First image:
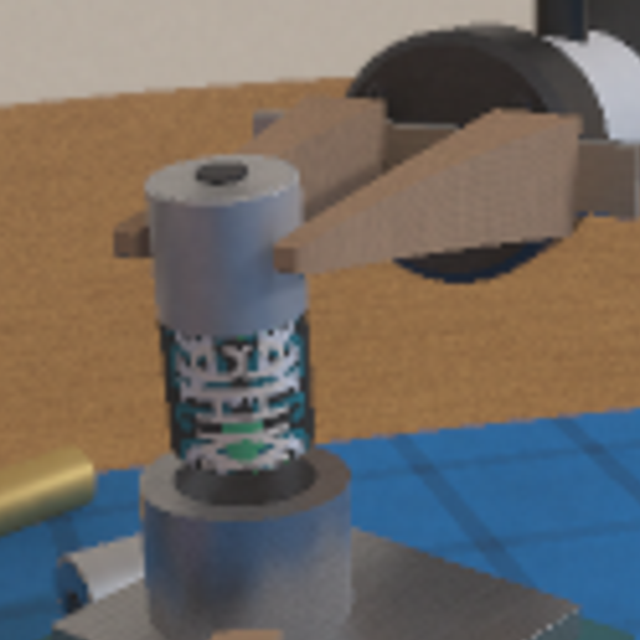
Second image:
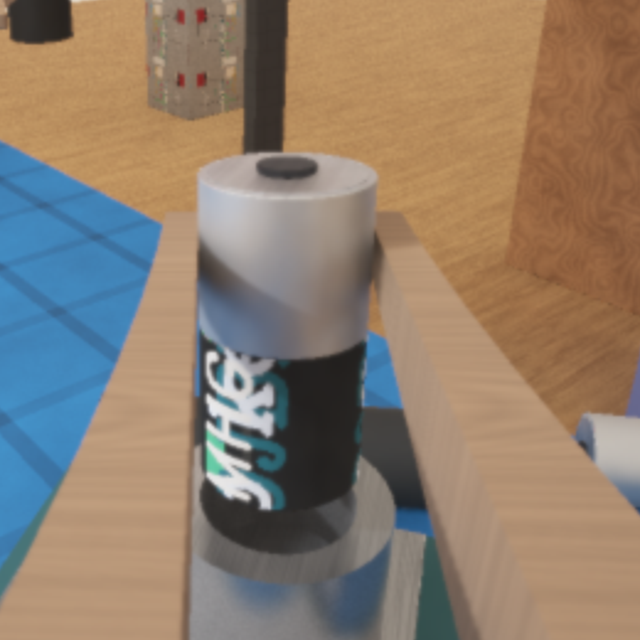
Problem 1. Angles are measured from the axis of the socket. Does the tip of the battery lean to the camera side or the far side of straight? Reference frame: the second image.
It leans to the camera side, by 5°.
